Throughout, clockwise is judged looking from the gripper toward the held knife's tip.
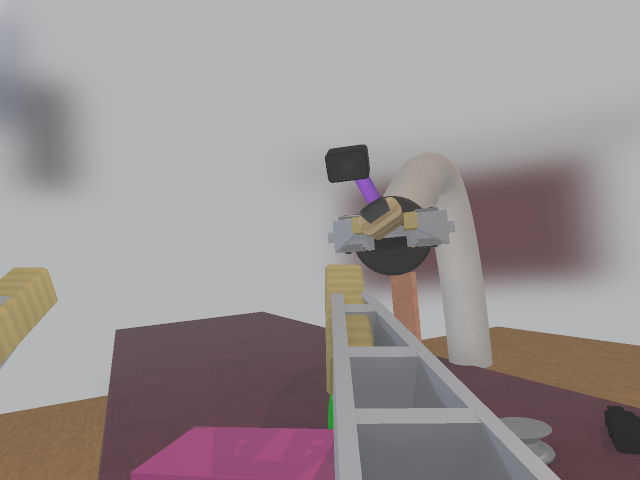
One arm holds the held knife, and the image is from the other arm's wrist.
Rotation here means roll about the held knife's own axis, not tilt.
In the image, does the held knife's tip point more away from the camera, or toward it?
Toward

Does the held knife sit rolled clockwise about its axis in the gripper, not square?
Yes
